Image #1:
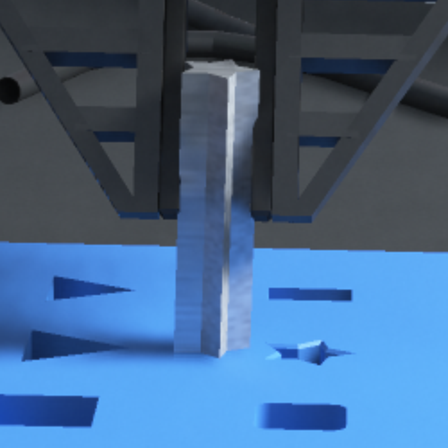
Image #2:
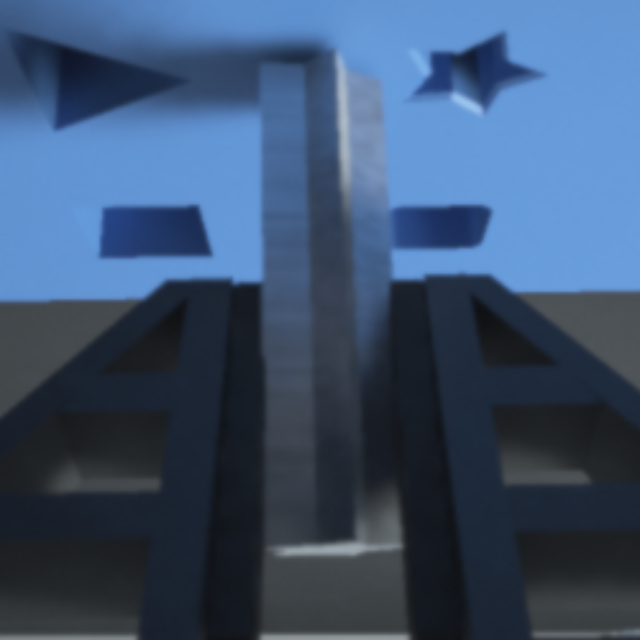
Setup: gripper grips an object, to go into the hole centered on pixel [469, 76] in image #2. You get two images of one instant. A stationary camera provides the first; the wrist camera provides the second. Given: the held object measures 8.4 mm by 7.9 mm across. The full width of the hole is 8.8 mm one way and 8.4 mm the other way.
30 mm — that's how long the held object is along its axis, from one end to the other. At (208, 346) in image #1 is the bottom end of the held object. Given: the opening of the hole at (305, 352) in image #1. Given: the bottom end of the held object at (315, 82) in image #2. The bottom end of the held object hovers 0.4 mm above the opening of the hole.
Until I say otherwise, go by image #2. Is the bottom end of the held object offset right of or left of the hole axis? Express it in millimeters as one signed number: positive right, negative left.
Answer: -10
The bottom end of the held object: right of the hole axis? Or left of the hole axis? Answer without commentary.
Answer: Left
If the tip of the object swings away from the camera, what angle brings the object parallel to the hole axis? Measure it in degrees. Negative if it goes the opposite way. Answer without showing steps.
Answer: 3
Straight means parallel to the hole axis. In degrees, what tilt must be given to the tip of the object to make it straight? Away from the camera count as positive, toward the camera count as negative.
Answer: +3°
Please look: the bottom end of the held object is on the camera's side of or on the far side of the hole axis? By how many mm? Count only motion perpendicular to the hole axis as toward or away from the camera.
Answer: 1 mm to the camera's side
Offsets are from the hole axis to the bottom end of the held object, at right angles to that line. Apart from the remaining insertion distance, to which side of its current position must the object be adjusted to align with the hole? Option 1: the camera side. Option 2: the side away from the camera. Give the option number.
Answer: 2
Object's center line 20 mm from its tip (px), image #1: (214, 162)
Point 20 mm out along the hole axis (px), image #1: (309, 166)
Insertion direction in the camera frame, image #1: [-0.03, 0.98, 0.19]
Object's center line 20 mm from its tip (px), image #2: (325, 373)
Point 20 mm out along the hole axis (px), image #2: (493, 362)
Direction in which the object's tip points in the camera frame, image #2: [-0.03, -0.94, 0.35]
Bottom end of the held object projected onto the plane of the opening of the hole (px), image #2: (315, 77)
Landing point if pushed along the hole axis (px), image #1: (208, 349)
